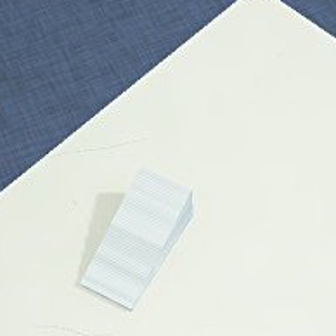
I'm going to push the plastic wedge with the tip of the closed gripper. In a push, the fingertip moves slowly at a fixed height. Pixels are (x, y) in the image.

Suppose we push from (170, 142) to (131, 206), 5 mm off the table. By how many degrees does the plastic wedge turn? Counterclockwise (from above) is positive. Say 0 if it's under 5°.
19
